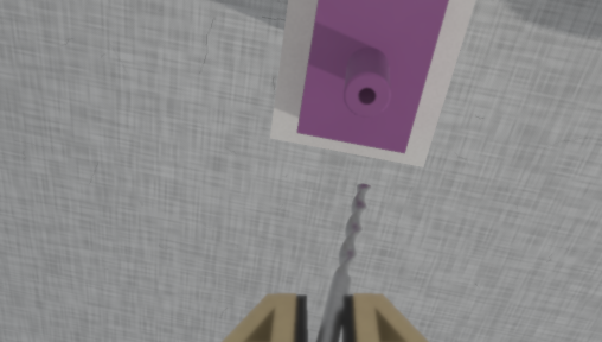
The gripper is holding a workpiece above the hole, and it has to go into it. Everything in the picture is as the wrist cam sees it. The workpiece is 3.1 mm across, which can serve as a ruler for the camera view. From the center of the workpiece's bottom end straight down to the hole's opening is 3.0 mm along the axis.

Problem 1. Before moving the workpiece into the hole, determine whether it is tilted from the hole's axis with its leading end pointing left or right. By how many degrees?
6° right
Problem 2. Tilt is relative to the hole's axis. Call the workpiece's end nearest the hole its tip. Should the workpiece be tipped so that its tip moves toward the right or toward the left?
Its tip should move toward the left.
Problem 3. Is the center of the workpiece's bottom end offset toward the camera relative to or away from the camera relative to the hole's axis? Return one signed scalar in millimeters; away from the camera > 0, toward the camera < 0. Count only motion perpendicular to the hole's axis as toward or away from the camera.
18.7
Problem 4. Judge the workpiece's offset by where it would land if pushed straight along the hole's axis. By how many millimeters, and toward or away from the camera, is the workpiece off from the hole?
18.7 mm away from the camera.
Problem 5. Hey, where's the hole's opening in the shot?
(367, 96)
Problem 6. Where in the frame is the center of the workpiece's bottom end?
(363, 186)
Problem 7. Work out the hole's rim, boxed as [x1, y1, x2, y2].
[357, 87, 376, 104]
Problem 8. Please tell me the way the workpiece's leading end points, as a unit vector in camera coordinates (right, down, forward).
[0.21, -0.51, 0.84]
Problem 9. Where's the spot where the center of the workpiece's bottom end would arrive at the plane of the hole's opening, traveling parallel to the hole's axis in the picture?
(364, 179)
